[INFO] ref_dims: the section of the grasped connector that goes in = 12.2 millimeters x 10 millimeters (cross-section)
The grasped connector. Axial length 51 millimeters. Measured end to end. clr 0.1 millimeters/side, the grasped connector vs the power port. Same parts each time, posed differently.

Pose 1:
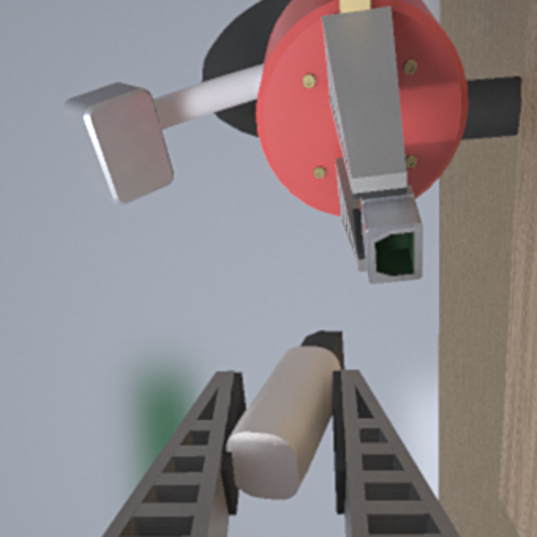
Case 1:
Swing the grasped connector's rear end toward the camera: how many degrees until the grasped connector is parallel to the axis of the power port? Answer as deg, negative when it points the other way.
-14
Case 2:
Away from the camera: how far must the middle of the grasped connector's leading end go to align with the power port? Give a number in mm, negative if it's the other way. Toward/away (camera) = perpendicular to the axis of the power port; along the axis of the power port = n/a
-18
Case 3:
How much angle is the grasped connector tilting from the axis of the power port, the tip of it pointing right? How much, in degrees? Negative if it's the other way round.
14
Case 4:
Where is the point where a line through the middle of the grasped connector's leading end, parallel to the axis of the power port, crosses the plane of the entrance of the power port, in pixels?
(324, 321)

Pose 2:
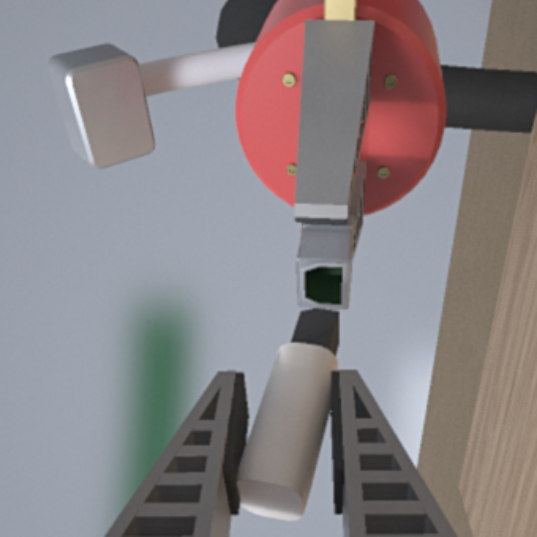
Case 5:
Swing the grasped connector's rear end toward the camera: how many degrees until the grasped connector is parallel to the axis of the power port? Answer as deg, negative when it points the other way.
7
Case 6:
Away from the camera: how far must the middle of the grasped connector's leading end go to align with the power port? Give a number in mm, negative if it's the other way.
-3
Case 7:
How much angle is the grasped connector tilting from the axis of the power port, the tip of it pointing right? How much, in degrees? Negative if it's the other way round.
7
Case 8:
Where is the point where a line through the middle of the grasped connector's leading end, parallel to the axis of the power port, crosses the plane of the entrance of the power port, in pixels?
(324, 293)

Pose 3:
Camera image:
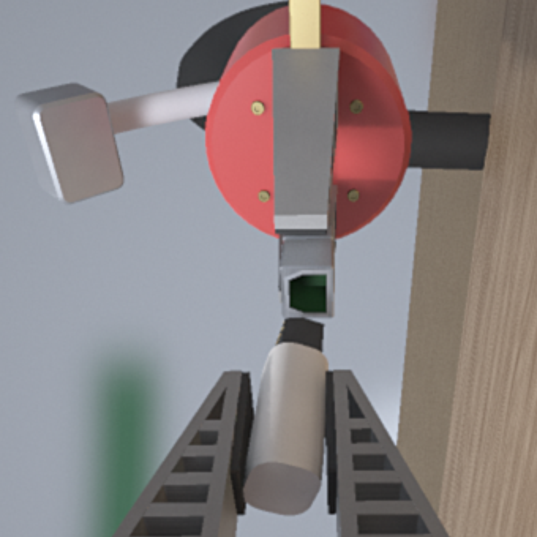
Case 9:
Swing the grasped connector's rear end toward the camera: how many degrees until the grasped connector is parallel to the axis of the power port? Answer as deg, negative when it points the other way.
0
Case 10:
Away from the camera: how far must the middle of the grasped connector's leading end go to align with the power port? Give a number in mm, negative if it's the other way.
-6
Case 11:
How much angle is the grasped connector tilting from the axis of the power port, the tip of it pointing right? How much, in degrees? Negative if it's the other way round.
2
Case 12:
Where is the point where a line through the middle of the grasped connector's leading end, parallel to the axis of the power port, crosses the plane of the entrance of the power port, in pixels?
(299, 313)

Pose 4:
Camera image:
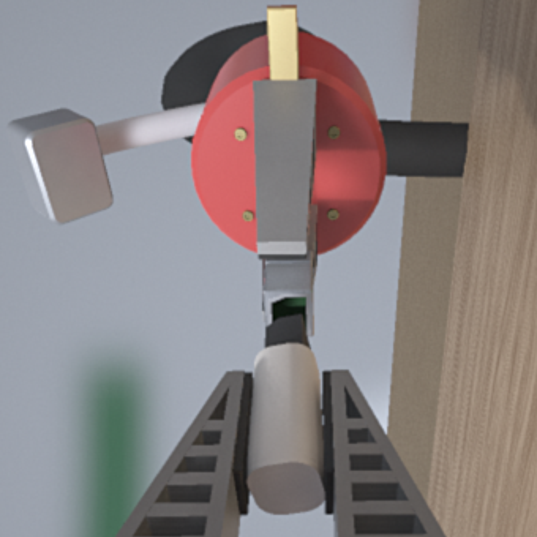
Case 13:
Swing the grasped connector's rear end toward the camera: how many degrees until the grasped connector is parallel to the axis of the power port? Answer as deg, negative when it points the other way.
0
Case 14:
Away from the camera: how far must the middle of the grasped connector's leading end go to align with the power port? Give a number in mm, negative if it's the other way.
5
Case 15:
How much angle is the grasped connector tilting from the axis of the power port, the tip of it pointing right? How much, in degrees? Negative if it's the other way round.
-1
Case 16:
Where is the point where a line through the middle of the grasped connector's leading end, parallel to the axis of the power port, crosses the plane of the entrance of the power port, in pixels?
(289, 301)
